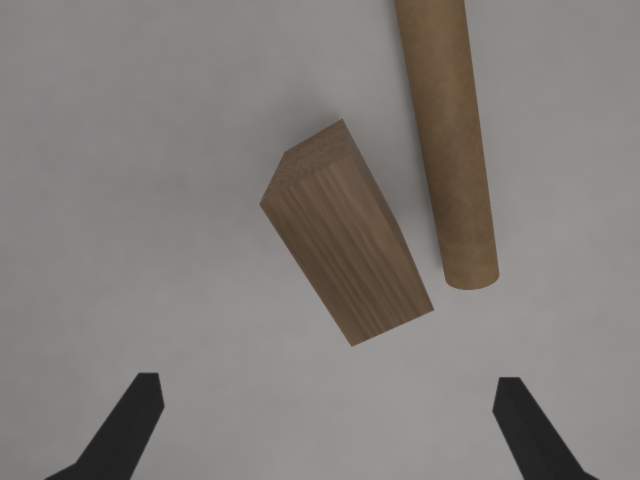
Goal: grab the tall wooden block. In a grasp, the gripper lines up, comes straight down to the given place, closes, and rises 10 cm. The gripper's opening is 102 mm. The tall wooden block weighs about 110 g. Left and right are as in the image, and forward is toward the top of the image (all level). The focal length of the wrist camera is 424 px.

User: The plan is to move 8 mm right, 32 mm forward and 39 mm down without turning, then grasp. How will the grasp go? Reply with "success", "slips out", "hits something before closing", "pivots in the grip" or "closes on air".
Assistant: success

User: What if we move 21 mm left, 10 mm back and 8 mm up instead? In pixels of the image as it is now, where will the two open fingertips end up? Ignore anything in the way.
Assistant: (89, 432) and (429, 437)

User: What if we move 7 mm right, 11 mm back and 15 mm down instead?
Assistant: (201, 385) and (494, 388)

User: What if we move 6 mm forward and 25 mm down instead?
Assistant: (185, 326) and (472, 329)

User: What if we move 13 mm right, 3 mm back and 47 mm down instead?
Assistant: (236, 314) and (484, 317)
